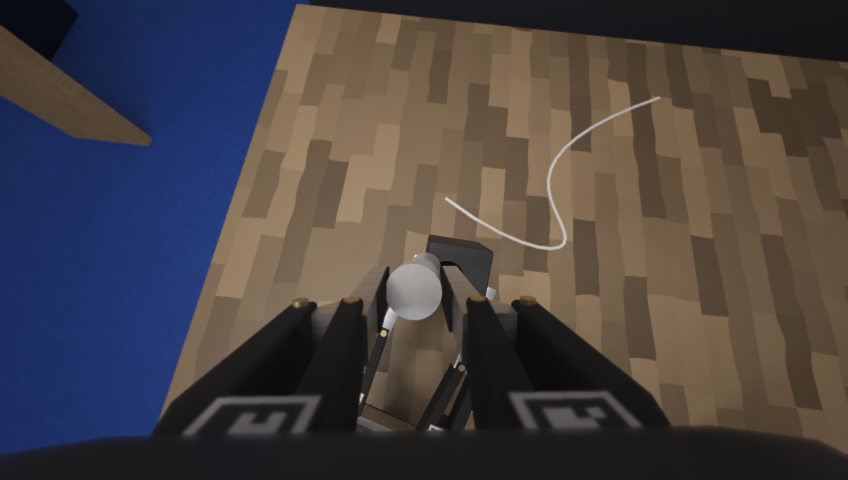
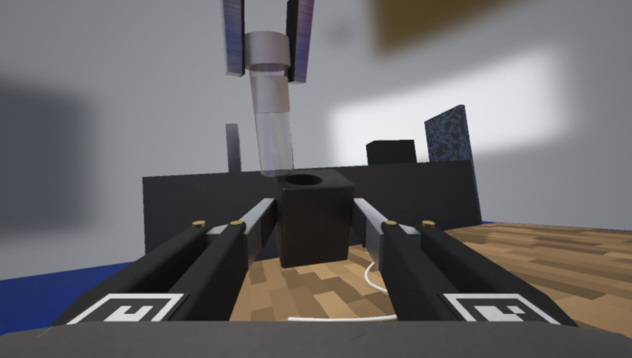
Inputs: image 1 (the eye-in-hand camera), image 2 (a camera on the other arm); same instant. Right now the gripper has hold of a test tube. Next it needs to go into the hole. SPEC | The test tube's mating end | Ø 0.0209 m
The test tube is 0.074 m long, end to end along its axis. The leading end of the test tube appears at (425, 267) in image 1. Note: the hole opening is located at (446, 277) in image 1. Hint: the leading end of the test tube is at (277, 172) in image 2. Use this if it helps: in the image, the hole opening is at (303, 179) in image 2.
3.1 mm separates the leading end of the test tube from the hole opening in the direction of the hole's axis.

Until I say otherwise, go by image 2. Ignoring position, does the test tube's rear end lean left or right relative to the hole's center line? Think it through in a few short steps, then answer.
Tip at (277, 172)
50 mm back along its center line: (269, 88)
If it were straight, that would be at (277, 87)
The difference has a component of 7.6 px left
At about 1.78 px/mm, that's 7.6 / 1.78 = 4.3 mm
Its rear end leans asin(4.3 / 50) = 5° that way, so its tip points right
Answer: Left
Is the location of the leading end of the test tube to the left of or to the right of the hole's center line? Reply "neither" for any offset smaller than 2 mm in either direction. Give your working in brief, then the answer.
Tip at (277, 172), hole at (303, 179)
Gap along the axis ≈ 3.1 mm
Pushed straight in, it lands at (277, 177)
Its miss has a component of 25.8 px left
Scale that way ≈ 1.58 px/mm
Offset = 25.8 / 1.58 = 16.3 mm
Answer: Left
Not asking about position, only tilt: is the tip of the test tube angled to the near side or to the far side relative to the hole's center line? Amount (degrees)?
Near side, 1 deg
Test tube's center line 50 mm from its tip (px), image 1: (418, 281)
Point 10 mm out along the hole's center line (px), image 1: (447, 281)
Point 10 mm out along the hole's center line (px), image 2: (304, 163)
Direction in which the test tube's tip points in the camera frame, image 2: [0.04, 0.95, 0.29]
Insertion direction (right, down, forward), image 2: [-0.04, 0.95, 0.31]
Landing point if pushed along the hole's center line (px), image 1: (425, 266)
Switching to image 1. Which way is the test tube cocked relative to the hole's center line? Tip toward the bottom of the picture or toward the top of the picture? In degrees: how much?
Down, 3 deg
